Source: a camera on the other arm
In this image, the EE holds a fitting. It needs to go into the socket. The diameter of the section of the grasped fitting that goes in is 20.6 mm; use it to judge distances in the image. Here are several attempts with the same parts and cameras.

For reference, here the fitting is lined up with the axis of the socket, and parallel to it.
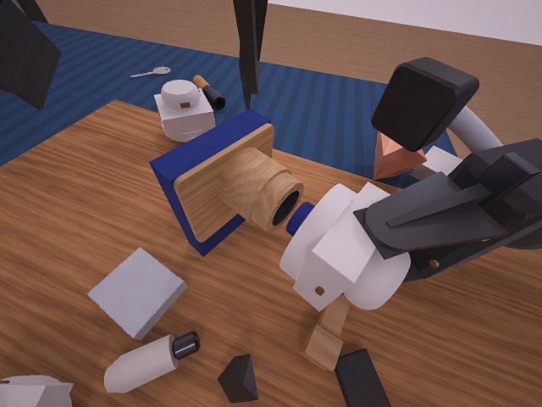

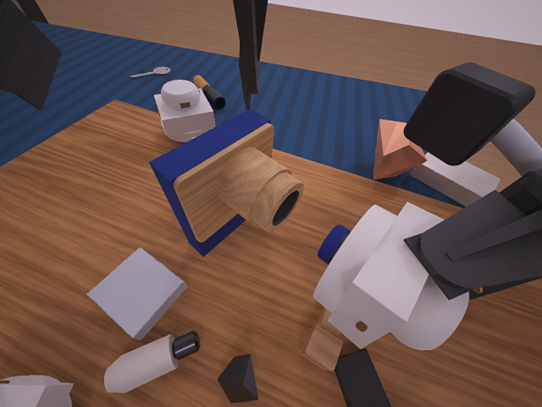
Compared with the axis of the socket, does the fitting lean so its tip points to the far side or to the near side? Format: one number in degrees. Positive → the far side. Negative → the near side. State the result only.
7

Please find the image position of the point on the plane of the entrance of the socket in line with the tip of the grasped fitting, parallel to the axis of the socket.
(285, 209)

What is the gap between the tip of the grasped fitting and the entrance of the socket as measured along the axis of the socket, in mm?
29 mm

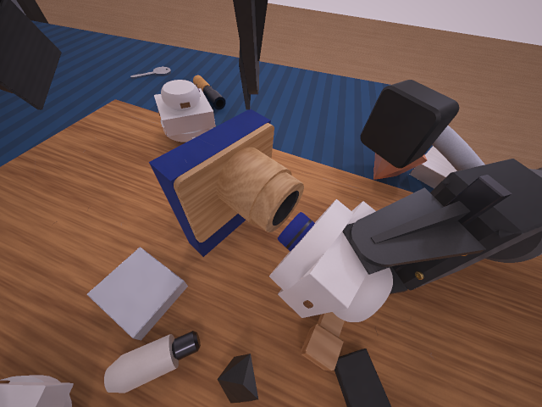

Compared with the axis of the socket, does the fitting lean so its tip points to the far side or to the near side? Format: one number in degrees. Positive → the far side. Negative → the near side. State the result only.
-9

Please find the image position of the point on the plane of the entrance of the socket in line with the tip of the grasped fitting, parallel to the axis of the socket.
(279, 217)

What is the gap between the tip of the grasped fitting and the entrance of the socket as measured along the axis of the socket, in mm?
7 mm

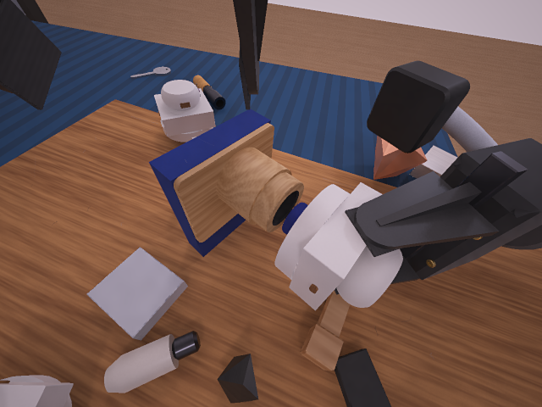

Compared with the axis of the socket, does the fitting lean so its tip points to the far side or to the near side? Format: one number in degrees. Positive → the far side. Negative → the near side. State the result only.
2

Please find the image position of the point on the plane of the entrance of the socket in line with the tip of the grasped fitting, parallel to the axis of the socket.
(285, 211)

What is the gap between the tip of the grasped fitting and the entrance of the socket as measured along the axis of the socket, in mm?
5 mm
